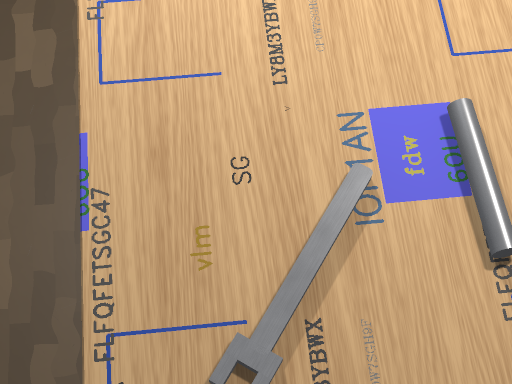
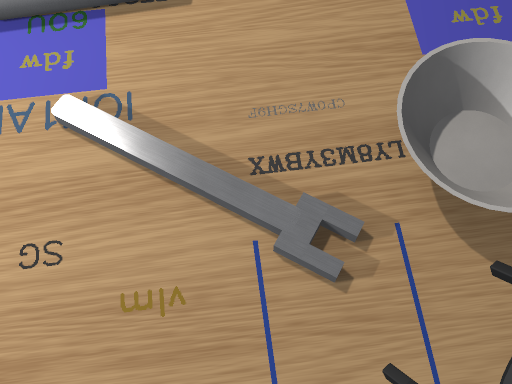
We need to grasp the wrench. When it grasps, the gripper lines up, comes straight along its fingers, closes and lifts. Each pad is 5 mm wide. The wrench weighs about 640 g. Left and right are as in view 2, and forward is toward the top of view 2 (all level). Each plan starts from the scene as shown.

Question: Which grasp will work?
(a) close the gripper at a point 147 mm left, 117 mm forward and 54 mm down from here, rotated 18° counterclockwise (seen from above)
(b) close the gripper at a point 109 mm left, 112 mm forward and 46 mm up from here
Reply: (a)

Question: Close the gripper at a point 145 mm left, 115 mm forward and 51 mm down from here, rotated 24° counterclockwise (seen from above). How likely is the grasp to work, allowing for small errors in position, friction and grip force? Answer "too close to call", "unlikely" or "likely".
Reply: likely

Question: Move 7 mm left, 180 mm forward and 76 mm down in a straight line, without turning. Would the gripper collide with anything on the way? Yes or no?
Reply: Yes

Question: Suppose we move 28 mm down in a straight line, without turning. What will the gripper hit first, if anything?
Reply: Nothing

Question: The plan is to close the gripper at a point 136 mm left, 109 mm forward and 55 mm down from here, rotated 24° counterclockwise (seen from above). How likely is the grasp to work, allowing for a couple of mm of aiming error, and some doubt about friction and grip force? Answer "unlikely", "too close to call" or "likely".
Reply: likely
